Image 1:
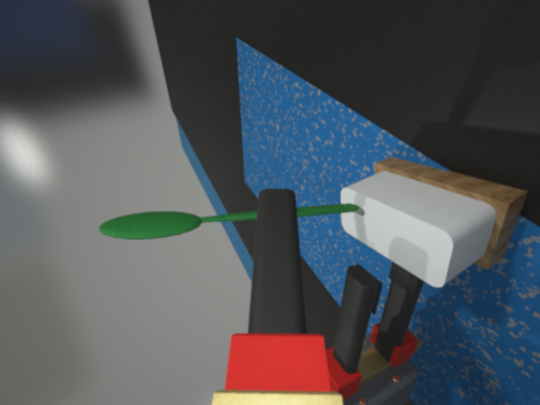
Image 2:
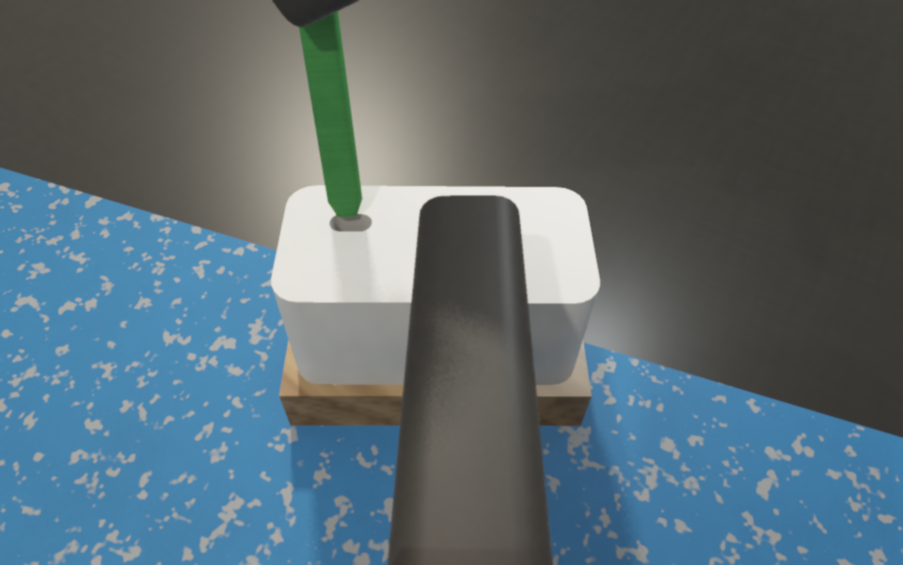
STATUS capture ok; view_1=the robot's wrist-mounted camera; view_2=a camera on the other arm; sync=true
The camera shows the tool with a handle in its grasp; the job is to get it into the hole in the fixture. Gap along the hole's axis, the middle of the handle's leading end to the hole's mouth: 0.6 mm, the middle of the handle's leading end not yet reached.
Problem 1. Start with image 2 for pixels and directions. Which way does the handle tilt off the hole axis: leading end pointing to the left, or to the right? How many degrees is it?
0 degrees
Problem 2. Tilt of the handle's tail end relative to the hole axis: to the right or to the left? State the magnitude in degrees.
0 degrees
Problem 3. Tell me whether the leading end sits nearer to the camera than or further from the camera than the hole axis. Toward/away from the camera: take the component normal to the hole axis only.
Further
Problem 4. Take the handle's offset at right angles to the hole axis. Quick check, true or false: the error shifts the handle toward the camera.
False
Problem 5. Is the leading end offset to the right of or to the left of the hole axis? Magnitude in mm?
1 mm left
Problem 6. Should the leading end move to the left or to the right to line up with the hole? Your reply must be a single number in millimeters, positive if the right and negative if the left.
1
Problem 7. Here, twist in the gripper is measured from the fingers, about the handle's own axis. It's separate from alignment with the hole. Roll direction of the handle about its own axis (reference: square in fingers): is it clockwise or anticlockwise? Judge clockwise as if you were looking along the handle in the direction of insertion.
Anticlockwise
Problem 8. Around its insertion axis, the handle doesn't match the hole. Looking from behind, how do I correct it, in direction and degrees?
Clockwise by 4°
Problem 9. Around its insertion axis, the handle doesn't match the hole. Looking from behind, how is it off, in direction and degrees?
Counter-clockwise by 4°
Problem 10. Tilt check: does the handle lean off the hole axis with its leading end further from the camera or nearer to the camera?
Nearer
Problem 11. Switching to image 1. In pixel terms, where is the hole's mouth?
(358, 210)
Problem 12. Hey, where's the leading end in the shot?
(356, 207)
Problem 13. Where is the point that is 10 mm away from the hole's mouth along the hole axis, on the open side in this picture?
(347, 215)
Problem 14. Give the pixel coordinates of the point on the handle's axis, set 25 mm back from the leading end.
(326, 209)
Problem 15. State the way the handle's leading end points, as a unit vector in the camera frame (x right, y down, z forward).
[0.89, -0.05, 0.44]
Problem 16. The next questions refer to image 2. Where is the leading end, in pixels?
(347, 214)
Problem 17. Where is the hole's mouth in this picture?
(350, 222)
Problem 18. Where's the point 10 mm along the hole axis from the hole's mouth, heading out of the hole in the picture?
(346, 192)
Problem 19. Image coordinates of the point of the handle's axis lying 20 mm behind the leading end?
(335, 136)
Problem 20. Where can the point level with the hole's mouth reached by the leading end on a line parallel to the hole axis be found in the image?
(347, 216)
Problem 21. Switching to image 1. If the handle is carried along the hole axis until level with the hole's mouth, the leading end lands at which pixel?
(357, 206)
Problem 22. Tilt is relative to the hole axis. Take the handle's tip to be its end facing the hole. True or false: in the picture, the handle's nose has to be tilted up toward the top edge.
True
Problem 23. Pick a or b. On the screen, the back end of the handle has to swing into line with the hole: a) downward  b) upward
a
